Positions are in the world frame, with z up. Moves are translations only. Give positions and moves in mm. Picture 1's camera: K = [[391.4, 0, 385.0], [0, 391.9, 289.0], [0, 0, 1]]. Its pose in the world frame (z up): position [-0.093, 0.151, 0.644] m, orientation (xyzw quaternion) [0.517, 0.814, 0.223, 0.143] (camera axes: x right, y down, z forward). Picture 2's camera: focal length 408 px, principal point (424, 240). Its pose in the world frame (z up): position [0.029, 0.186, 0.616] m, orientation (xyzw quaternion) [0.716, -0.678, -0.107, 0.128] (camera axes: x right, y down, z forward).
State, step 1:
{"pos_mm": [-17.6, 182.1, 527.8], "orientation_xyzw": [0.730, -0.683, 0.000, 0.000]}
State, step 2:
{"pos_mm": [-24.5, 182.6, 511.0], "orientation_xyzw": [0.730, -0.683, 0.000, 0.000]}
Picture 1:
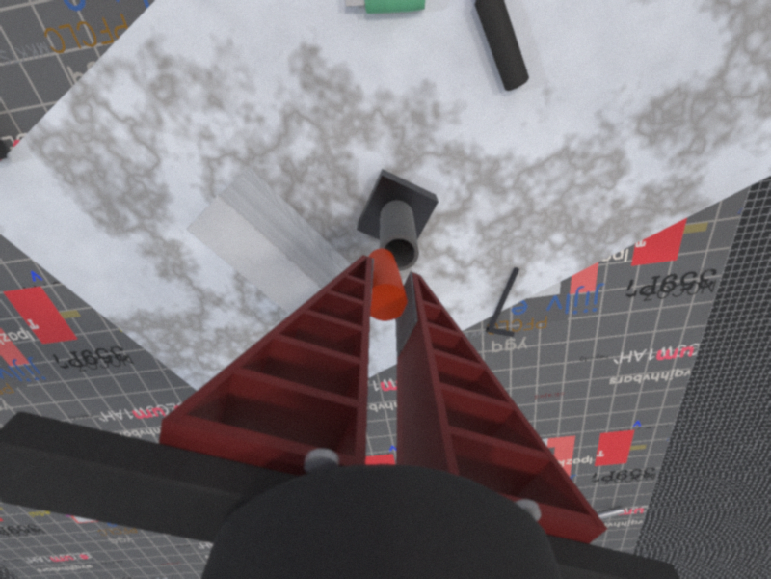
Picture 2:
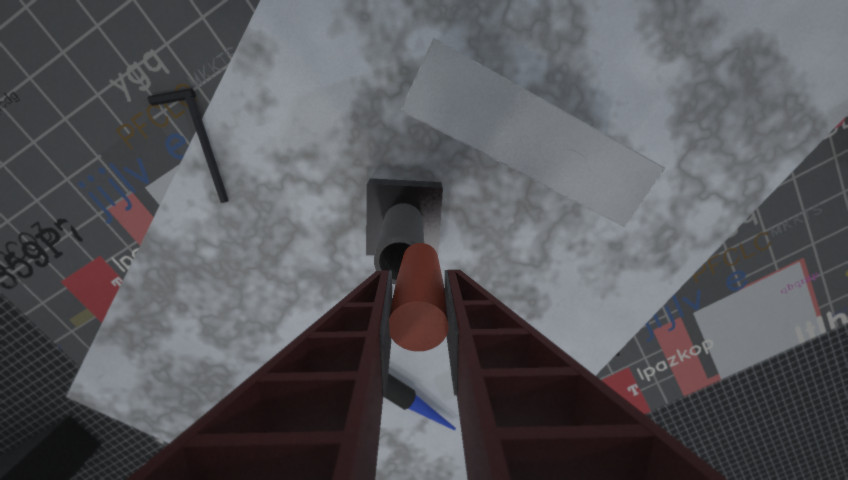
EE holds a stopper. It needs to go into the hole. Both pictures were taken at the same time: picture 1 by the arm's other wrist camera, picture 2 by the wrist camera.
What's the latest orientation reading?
[0.730, -0.683, 0.000, 0.000]

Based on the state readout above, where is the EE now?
[-24.5, 182.6, 511.0]

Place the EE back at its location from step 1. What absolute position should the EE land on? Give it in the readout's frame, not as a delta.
[-17.6, 182.1, 527.8]
